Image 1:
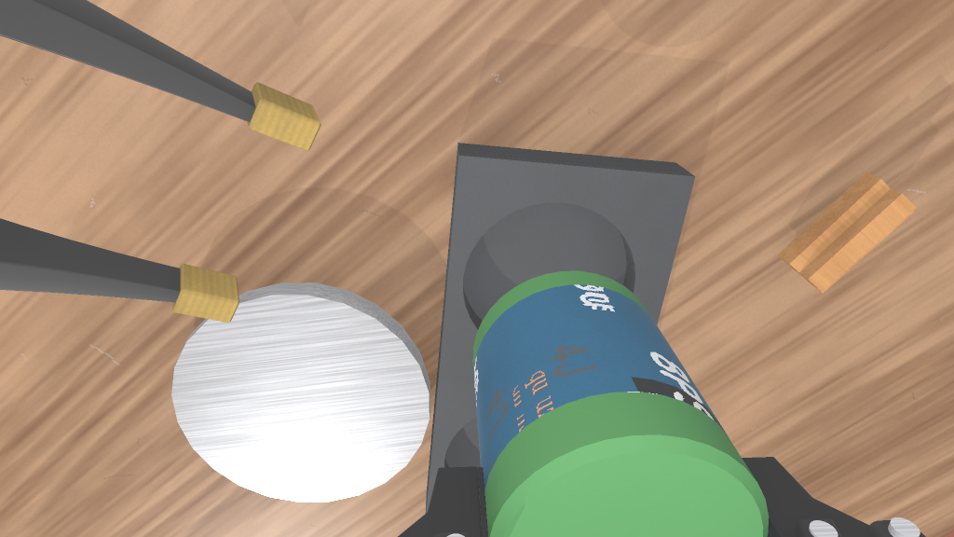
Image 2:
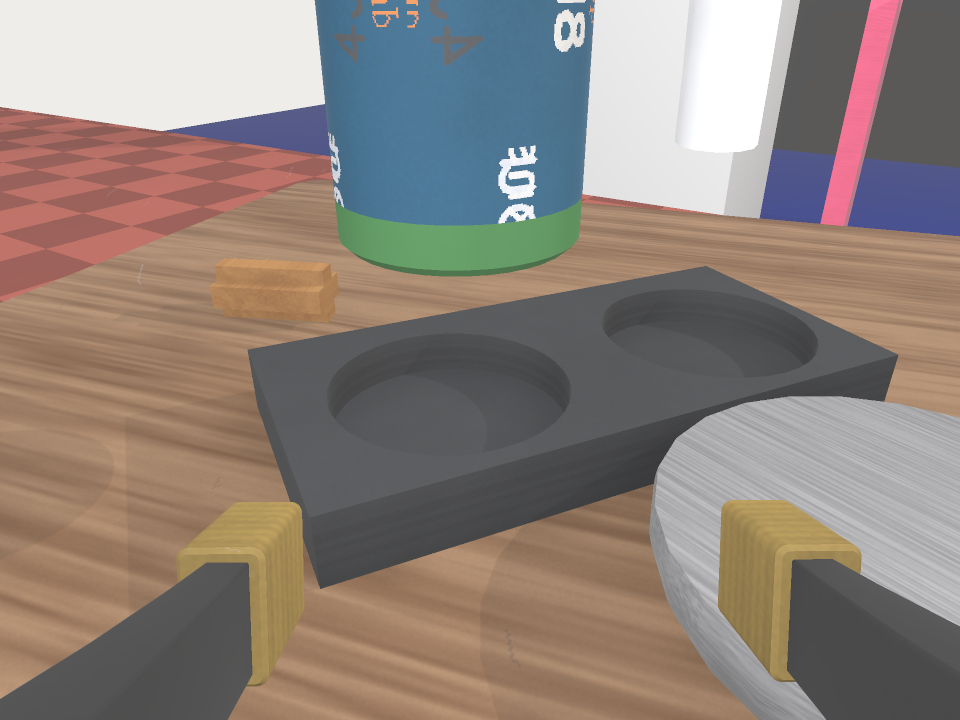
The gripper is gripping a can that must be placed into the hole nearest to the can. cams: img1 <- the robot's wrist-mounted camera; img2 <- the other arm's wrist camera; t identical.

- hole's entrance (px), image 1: (549, 285)
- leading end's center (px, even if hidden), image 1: (562, 350)
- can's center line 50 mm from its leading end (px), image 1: (602, 471)
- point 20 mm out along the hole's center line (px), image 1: (559, 312)
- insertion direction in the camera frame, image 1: [-0.04, -0.41, 0.91]
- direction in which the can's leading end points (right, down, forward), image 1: [-0.04, -0.41, 0.91]
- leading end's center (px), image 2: (459, 237)
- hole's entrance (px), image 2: (449, 385)
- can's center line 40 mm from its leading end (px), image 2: (456, 43)
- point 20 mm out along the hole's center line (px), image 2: (447, 312)
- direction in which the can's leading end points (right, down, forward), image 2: [0.00, 0.88, 0.47]
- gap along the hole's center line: 38.5 mm
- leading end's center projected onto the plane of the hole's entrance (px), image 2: (462, 385)
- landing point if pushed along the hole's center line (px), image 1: (543, 292)
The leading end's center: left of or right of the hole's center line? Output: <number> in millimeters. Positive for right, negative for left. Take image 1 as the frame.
-2.7
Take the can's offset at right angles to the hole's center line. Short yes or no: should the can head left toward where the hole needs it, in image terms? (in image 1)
No
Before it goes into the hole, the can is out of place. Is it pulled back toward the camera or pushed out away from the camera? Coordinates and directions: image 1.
Pushed out
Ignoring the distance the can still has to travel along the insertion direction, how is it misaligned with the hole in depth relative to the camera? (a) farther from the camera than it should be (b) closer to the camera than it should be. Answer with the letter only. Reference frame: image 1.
a
